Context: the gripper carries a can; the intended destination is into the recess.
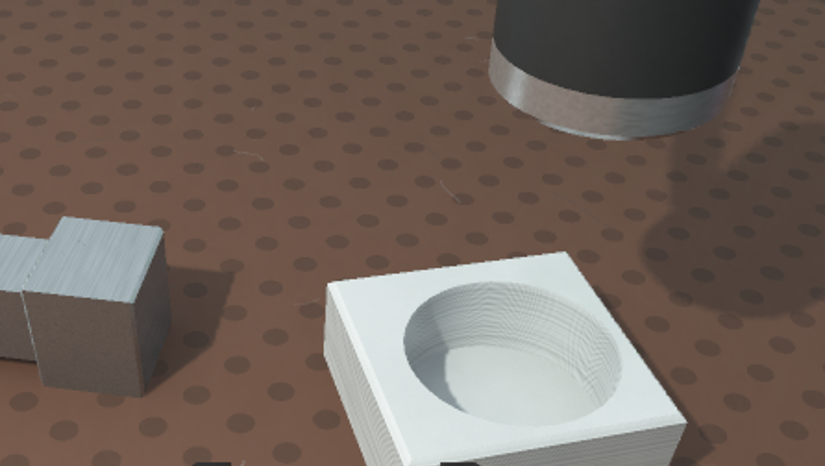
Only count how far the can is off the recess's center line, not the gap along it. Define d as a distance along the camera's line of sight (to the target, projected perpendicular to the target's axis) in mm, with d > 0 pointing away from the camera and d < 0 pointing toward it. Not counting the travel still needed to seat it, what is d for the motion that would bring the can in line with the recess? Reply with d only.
-5.3
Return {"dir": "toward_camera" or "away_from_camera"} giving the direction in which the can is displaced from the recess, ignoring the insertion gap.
{"dir": "away_from_camera"}
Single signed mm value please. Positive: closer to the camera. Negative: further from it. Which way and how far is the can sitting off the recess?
-5.3
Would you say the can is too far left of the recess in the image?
No
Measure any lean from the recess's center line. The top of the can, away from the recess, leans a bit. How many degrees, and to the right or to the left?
2.0° to the left
